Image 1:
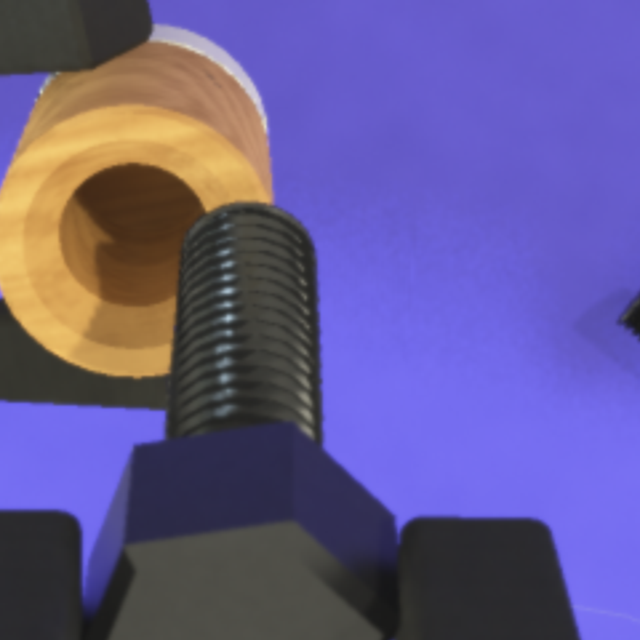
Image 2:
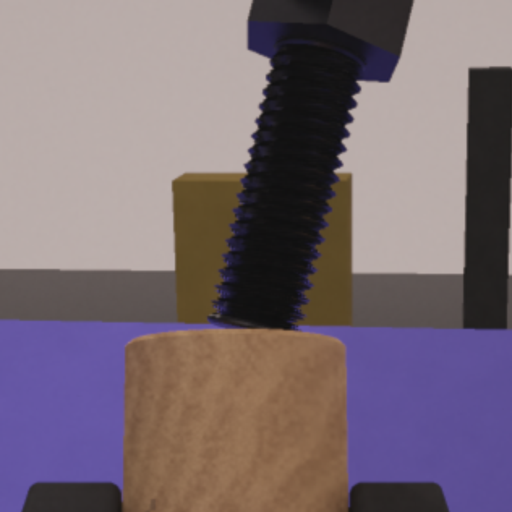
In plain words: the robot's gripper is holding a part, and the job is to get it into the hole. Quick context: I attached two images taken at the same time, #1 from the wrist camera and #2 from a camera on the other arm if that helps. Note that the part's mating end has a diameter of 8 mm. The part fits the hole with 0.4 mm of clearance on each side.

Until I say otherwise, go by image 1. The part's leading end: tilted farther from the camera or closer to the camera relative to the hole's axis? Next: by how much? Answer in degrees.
Closer, 14°
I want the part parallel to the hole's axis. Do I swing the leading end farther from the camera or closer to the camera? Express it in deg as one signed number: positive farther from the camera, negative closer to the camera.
14
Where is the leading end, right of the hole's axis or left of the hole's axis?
Right
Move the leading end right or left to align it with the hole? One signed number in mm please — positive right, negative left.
-6.6
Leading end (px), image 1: (248, 256)
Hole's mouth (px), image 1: (133, 246)
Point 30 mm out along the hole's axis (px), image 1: (99, 470)
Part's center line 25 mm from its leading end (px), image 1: (240, 557)
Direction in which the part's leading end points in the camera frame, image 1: [0.00, -0.51, 0.86]
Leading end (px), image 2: (252, 333)
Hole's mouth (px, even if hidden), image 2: (235, 343)
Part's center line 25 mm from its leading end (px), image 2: (324, 38)
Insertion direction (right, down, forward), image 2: [0.00, 0.99, -0.16]
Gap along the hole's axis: 1.7 mm
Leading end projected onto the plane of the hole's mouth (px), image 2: (252, 353)
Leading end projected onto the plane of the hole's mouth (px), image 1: (248, 247)
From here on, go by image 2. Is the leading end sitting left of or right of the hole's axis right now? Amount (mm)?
Right, 1.3 mm
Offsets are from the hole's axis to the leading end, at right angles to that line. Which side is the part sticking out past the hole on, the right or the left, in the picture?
right
